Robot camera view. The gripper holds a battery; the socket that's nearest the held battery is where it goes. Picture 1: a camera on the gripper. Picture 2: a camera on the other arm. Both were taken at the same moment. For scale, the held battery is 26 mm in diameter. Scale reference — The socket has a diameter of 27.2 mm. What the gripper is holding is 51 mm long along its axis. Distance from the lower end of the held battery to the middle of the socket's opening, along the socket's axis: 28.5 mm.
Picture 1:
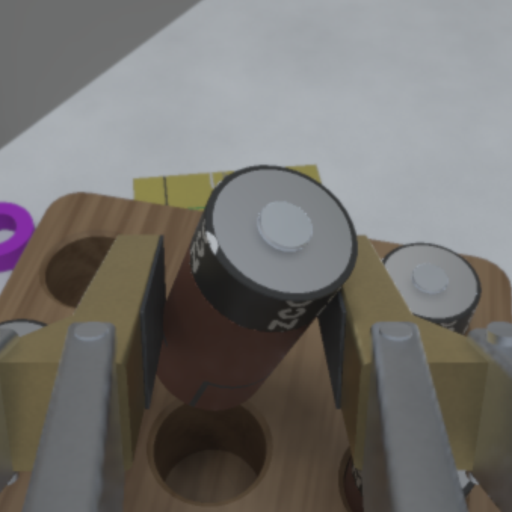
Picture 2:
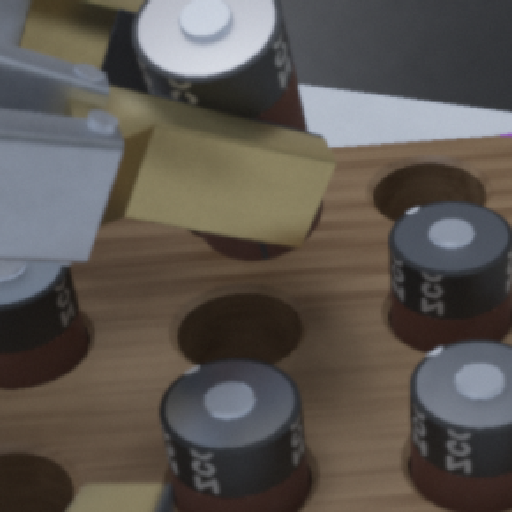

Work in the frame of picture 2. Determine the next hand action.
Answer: Tilt the battery's top 6° to the right and 16° further from the camera, pivoting on its leading end. Move the battery 7.2 mm to the left and 0.8 mm nearer to the camera. Then guide it straight in.
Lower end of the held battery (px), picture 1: (209,352)
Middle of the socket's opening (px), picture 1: (209,444)
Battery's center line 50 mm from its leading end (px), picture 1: (283,228)
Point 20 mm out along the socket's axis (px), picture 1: (208,402)
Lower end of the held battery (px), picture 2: (259,209)
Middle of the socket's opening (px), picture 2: (239,326)
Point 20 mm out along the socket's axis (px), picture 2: (228,250)
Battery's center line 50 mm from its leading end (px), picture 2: (206,22)
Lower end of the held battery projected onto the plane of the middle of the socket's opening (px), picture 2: (272,320)
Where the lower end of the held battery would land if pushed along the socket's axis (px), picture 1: (211,417)

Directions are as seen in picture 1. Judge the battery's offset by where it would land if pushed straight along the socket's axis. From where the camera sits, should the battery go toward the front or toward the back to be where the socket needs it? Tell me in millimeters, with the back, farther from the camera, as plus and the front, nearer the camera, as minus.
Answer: -7.3 mm

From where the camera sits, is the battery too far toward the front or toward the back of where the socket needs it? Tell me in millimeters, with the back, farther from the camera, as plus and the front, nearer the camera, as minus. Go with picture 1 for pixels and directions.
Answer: +7.3 mm
